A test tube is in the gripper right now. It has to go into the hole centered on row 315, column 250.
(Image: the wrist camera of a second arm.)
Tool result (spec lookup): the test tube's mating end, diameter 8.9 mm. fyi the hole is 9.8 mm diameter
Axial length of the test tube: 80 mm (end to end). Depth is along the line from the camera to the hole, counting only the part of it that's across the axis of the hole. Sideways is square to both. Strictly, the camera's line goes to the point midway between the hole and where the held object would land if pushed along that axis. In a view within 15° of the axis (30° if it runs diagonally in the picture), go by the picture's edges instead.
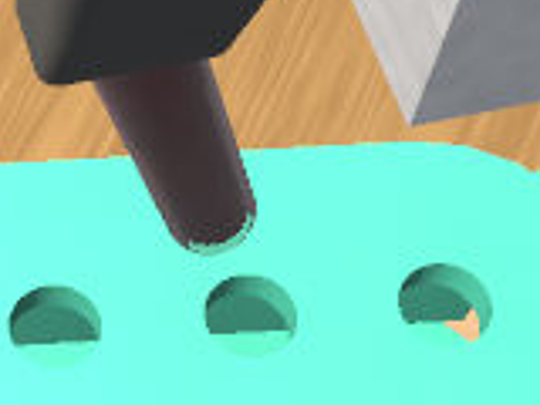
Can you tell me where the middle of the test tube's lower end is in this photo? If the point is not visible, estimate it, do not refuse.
(212,214)
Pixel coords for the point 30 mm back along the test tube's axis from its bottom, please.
(159,90)
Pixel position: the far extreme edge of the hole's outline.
(263,276)
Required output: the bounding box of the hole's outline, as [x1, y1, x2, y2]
[203, 274, 297, 357]
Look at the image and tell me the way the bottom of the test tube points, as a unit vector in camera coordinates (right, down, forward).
[0.30, 0.22, 0.93]
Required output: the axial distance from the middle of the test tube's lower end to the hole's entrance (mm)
13.0 mm
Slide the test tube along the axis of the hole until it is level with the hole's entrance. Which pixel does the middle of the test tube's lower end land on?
(193,277)
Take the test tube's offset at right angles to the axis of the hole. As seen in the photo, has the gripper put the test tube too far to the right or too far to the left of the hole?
It has put it too far to the left.
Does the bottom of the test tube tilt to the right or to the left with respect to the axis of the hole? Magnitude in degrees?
right, 12°
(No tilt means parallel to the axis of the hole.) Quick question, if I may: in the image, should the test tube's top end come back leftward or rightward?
It should come back 12° rightward.
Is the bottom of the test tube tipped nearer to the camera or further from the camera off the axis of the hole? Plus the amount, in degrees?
further, 15°
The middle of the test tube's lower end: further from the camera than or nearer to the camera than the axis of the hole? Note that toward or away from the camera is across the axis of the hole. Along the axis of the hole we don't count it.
further
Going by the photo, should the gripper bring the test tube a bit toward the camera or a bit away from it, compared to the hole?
A bit toward the camera, 2.3 mm.
